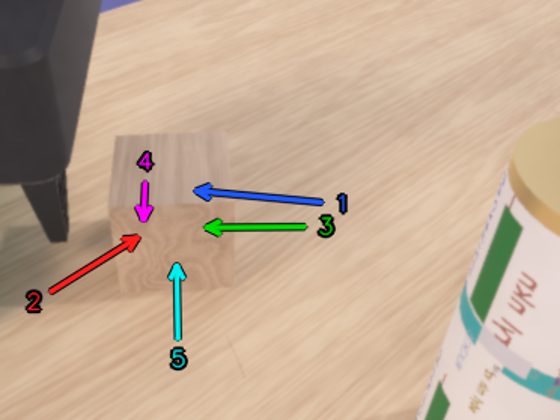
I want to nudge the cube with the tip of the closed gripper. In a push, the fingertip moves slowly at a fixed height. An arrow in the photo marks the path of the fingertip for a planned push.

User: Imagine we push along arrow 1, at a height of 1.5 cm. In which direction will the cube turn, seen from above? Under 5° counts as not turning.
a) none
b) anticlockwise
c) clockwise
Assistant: b
